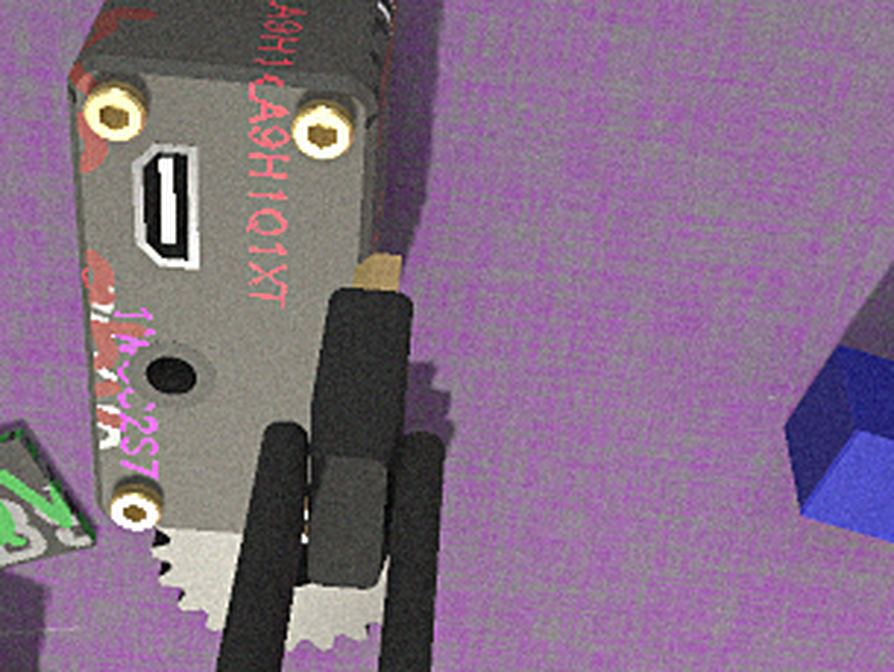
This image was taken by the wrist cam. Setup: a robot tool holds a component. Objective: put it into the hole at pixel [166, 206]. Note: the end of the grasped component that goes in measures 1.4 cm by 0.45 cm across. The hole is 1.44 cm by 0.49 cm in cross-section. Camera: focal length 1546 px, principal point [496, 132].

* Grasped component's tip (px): [375, 307]
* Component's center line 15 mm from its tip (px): [361, 410]
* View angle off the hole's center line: 38°
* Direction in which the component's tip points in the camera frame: [0.02, -0.55, 0.84]
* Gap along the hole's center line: 14.8 mm
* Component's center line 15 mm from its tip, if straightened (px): [361, 410]
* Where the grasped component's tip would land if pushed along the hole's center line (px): [387, 219]
